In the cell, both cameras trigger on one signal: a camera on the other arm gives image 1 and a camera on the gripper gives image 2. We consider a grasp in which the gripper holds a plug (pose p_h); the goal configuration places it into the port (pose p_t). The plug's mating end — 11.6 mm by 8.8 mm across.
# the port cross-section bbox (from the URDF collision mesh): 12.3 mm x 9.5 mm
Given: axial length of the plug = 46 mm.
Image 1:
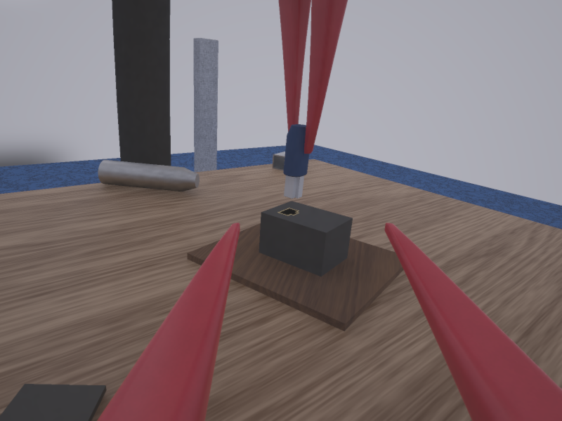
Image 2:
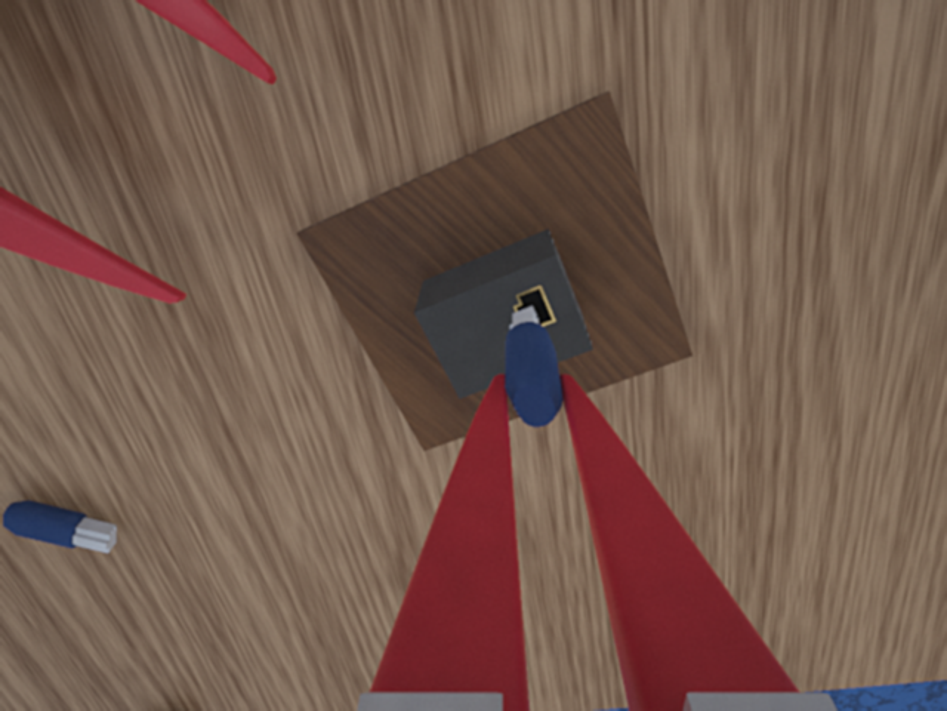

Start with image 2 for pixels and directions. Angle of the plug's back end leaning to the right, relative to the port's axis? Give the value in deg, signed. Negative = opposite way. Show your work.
Tip at (529, 325)
30 mm back along its center line: (532, 373)
If it were straight, that would be at (535, 372)
The difference has a component of 2.9 px to the left
At about 3.76 px/mm, that's 2.9 / 3.76 = 0.8 mm
Its back end leans asin(0.8 / 30) = 2° that way, so its tip points to the right
Answer: -2

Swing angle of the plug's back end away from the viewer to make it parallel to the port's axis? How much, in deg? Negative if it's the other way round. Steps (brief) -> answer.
If it were straight, the plug would be seen about 25° from end-on
It's seen about 25° from end-on
Its back end leans 25 - 25 = 0°
Answer: 0
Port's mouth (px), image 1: (288, 211)
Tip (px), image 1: (292, 195)
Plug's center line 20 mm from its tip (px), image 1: (295, 166)
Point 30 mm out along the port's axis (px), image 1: (292, 168)
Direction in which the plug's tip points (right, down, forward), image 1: [-0.09, 0.94, 0.34]
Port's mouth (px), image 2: (535, 308)
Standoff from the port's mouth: 12.1 mm
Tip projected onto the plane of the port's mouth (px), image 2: (527, 310)
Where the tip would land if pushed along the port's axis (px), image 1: (291, 212)
